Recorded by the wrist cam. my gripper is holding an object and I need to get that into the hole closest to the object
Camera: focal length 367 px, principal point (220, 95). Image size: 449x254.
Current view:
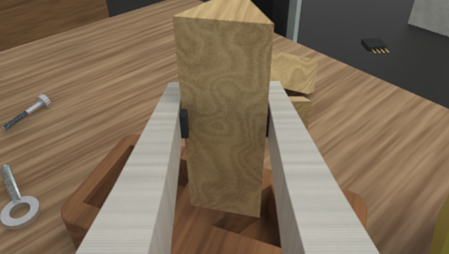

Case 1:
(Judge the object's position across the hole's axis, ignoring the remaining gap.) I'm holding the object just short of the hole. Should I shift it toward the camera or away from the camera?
I should shift it toward the camera.
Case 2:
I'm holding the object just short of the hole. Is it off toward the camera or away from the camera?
It's off away from the camera.
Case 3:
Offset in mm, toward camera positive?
-1.8 mm
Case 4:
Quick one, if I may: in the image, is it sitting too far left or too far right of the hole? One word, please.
left
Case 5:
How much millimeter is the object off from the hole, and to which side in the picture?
11.4 mm to the left
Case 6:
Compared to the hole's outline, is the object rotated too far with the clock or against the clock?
against
